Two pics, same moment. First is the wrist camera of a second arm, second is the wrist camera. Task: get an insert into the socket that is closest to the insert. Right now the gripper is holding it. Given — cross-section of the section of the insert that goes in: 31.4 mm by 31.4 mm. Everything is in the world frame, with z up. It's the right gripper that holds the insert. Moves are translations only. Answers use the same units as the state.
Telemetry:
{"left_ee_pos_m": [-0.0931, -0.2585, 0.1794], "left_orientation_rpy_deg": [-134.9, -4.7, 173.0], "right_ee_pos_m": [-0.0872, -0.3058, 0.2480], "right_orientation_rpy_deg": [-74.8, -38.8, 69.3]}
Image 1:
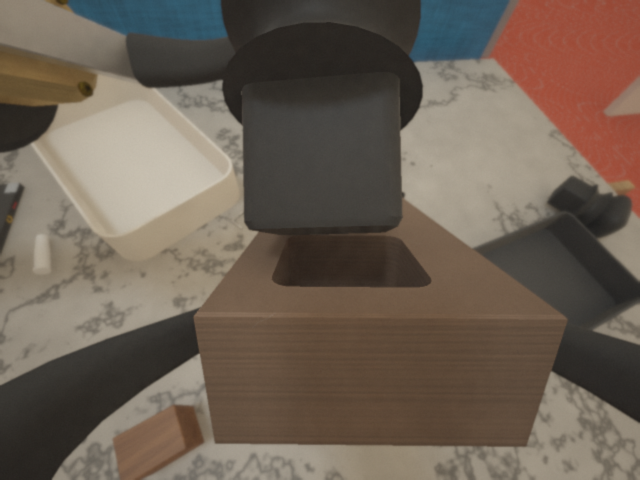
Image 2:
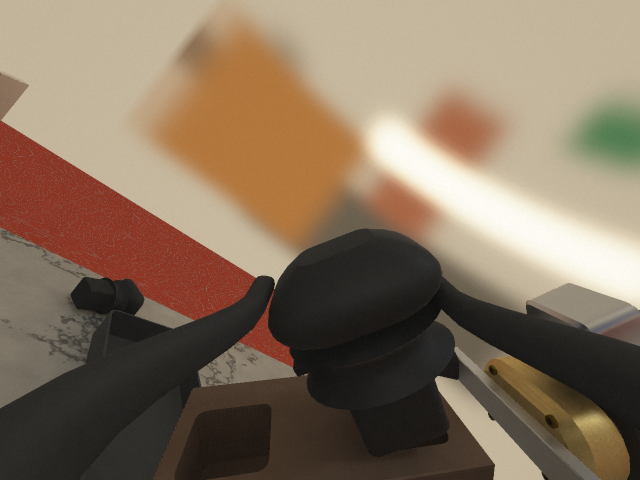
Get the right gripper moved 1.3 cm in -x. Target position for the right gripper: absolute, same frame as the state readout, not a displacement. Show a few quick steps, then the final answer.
Now at [-0.0872, -0.3058, 0.2480]
Move by [-0.0130, 0.0000, 0.0000]
x: -0.0872 - 0.0130 = -0.1002
y: -0.3058 + 0.0000 = -0.3058
z: 0.2480 + 0.0000 = 0.2480
So: [-0.1002, -0.3058, 0.2480]
